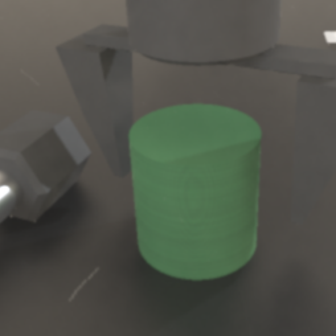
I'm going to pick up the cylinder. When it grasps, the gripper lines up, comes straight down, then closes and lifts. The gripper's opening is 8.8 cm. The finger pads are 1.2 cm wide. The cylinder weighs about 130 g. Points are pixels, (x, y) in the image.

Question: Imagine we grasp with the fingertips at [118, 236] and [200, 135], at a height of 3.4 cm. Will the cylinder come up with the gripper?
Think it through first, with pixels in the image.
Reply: Way in: clear.
The fingers overlap it by 2.4 cm from their tips.
Width at the pads: 5.5 cm
Once gripped, the pads press on it about 10° from head-on.
Weight: about 130 g
Center of mass: [195, 187], 1.3 cm horizontally from the middle of where it's gripped
The pads can hold that.
Answer: Yes
